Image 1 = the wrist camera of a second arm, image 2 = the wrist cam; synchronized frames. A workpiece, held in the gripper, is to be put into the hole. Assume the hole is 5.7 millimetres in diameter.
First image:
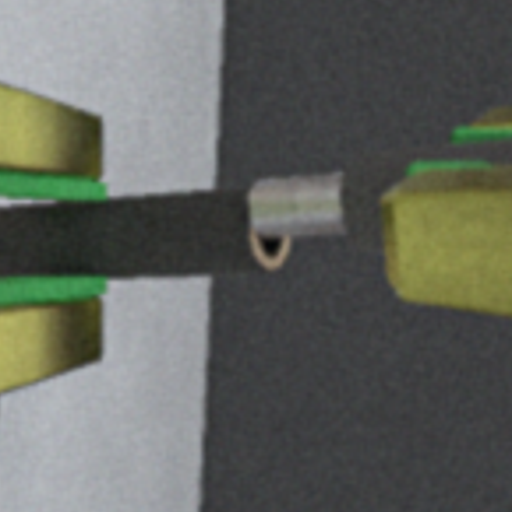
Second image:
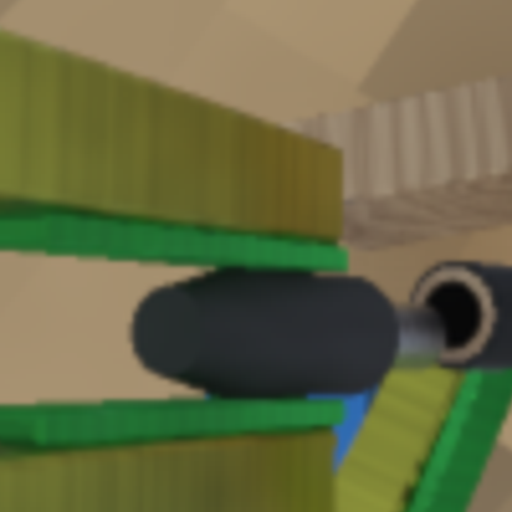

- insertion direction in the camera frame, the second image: [0.46, 0.03, 0.89]

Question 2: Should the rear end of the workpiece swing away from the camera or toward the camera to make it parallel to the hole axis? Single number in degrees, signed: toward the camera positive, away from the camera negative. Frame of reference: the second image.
0

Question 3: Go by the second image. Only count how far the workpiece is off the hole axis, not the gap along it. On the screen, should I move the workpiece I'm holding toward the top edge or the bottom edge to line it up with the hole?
top

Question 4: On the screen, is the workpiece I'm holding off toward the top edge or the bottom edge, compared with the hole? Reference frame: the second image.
bottom
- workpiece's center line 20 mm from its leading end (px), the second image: (279, 334)
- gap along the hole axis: 0 mm
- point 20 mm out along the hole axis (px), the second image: (313, 308)

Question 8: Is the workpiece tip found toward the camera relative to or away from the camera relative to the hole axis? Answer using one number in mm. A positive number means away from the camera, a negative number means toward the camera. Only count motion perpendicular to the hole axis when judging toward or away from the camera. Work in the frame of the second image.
3

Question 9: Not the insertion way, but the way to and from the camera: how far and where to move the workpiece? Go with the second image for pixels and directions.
3 mm closer to the camera
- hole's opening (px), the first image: (270, 229)
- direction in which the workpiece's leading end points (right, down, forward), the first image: [-0.84, 0.05, 0.53]
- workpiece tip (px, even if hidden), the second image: (421, 337)
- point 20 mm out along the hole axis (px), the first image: (466, 218)
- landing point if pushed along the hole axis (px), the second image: (422, 337)
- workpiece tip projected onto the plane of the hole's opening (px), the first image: (255, 209)
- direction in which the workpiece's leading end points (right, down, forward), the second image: [0.46, 0.03, 0.89]
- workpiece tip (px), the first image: (256, 209)
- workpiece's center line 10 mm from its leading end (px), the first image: (351, 203)
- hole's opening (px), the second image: (452, 315)
